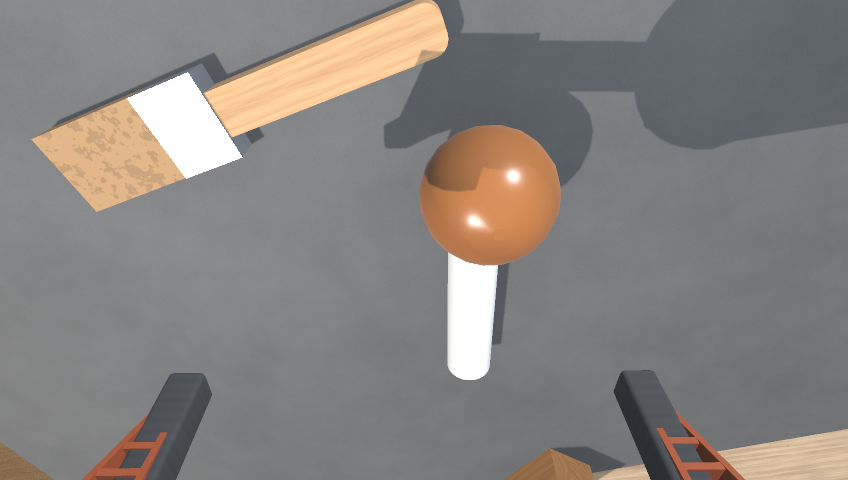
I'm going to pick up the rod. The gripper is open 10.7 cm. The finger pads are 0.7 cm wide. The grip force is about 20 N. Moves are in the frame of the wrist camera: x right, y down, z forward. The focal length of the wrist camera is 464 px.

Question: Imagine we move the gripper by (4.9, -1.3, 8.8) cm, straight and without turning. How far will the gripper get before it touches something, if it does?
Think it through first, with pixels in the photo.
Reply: Path of the gripper's tip: (414, 382) to (526, 294)
Height above the table: 10.2 cm to 2.3 cm
Nothing is in the way.
Answer: All the way

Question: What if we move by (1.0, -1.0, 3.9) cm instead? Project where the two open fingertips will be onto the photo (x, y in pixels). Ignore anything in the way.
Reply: (290, 319) and (598, 318)

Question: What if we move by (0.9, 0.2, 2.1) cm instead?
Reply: (268, 369) and (616, 367)

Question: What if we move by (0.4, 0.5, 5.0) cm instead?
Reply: (283, 355) and (571, 354)

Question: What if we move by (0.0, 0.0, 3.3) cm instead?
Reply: (255, 353) and (575, 351)

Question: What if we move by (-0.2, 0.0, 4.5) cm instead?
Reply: (262, 344) and (559, 343)

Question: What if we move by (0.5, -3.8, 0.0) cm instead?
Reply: (228, 239) and (635, 238)
